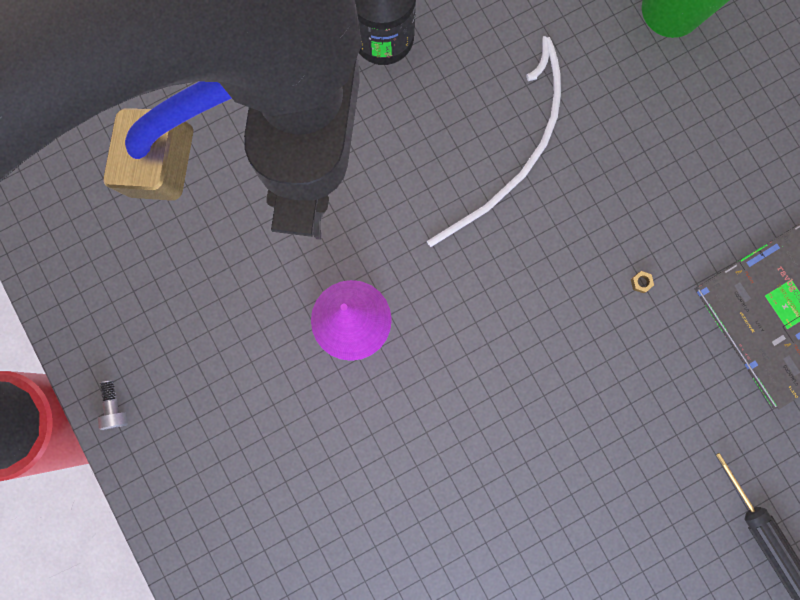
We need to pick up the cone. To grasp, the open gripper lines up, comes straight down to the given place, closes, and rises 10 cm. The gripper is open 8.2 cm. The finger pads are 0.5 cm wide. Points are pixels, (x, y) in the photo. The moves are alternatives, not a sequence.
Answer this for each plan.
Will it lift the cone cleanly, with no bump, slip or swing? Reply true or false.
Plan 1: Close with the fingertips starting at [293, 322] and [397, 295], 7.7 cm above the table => true
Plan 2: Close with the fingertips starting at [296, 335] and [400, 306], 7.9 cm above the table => false
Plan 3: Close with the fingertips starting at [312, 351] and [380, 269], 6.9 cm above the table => true
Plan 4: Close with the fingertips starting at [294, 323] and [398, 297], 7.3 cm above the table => true
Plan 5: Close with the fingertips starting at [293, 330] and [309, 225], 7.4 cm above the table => false
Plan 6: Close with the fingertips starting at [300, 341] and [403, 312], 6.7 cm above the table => false
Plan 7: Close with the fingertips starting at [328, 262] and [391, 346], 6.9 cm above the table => false
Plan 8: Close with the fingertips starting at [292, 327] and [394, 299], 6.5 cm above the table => true
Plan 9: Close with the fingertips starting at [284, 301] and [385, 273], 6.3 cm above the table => false
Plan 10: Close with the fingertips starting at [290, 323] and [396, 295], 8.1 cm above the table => true
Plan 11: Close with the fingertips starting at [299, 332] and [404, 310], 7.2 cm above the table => false
